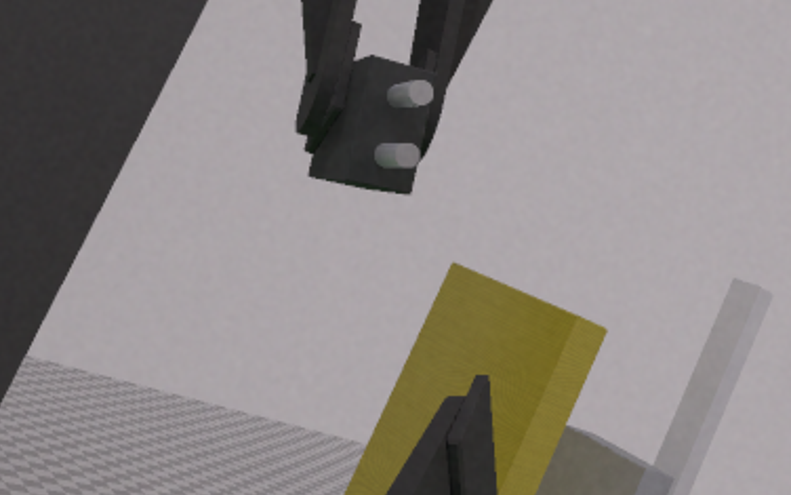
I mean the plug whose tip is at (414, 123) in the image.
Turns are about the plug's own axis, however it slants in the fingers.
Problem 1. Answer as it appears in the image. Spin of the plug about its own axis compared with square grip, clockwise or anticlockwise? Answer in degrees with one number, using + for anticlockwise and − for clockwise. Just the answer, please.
4
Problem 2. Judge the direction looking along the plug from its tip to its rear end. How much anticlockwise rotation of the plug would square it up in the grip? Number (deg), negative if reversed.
-4
